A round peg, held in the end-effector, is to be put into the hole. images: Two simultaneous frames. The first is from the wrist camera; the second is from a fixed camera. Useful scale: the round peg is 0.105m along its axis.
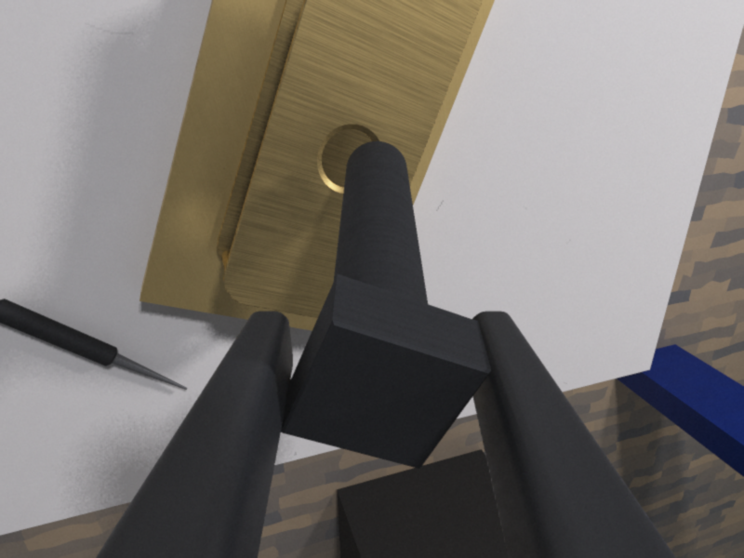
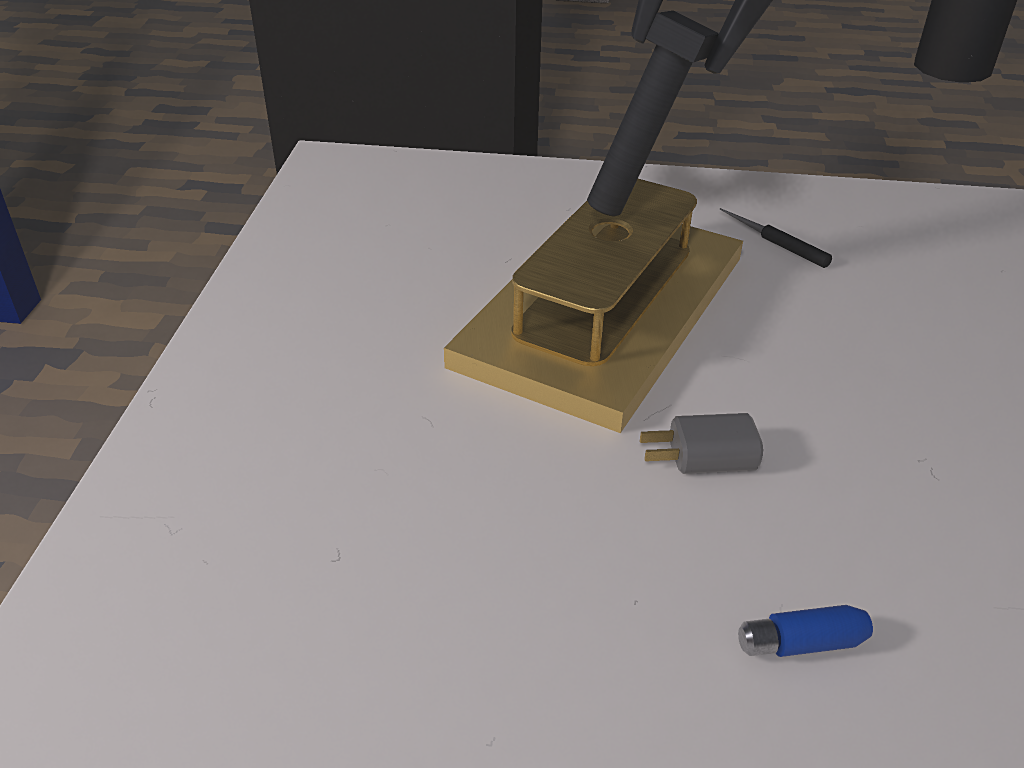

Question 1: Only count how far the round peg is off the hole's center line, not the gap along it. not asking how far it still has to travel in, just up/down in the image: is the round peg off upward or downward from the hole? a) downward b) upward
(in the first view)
a
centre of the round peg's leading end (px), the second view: (603, 207)
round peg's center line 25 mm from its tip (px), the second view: (622, 167)
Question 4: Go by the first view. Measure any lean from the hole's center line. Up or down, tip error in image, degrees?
Up 8°
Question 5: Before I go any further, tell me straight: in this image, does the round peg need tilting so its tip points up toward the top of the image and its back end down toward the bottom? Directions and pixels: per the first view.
No
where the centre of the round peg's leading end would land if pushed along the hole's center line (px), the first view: (364, 161)
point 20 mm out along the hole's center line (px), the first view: (369, 172)
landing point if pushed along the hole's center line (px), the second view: (601, 227)
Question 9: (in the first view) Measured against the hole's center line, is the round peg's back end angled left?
yes
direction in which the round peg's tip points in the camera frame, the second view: [-0.35, 0.78, 0.52]
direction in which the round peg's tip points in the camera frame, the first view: [0.00, -0.55, 0.83]
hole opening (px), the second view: (610, 229)
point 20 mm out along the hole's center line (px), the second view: (613, 197)
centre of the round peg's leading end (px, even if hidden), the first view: (376, 169)
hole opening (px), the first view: (351, 159)
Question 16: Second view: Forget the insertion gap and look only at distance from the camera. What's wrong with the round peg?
Too far from the camera.
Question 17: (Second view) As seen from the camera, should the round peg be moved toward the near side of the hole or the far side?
near
